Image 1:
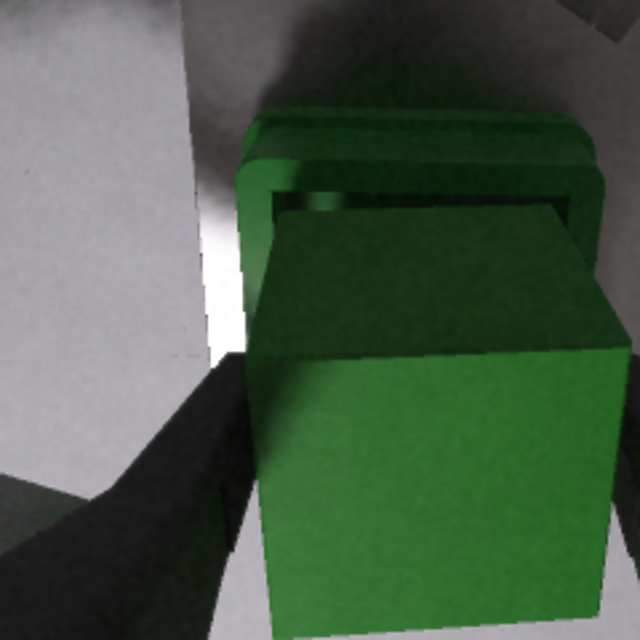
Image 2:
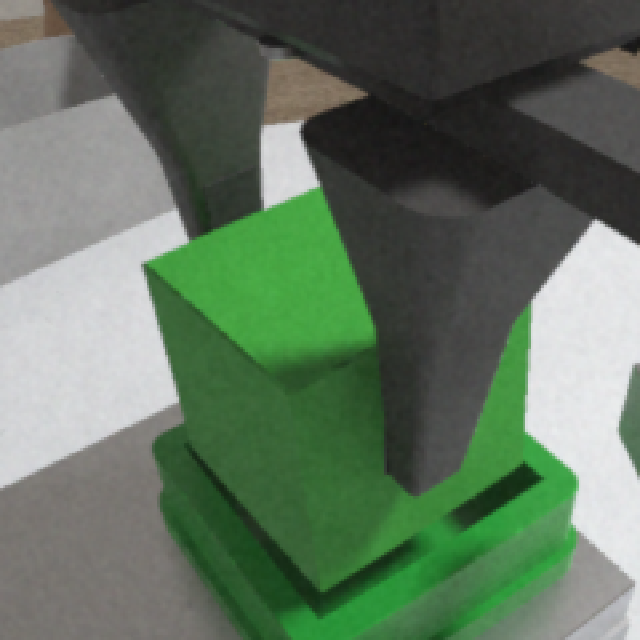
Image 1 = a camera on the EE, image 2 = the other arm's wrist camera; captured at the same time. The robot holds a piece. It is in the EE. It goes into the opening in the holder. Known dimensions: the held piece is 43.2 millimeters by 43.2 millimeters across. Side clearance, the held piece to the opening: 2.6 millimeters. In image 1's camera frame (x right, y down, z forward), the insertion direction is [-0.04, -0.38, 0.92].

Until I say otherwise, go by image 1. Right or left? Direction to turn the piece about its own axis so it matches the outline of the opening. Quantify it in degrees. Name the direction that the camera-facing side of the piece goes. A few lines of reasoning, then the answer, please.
Across its leading end, its midline runs from (291, 328) to (539, 319)
Matched to the opening, that would run from (291, 325) to (538, 322)
So it's rolled about 2° left
=> 2 degrees right
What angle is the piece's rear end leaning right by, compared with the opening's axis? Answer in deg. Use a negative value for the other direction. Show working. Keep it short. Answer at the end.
Leading end at (417, 323)
30 mm back along its center line: (432, 439)
If it were straight, that would be at (421, 439)
The difference has a component of 10.9 px right
At about 7.42 px/mm, that's 10.9 / 7.42 = 1.5 mm
Its rear end leans asin(1.5 / 30) = 3° that way, so its leading end points left
=> 3
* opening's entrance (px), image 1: (418, 323)
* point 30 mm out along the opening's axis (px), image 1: (422, 436)
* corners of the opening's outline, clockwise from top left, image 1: (271, 190), (570, 196), (544, 437), (282, 436)
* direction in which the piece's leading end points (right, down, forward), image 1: [-0.09, -0.38, 0.92]
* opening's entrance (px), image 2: (357, 462)
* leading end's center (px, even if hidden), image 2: (352, 457)
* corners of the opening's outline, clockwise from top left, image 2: (182, 444), (385, 342), (545, 479), (319, 619)
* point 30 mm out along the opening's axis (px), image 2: (348, 334)
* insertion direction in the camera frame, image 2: [0.14, 0.73, 0.67]
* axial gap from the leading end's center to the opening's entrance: 2.3 mm
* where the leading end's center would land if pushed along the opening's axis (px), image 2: (352, 466)
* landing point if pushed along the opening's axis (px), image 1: (416, 316)
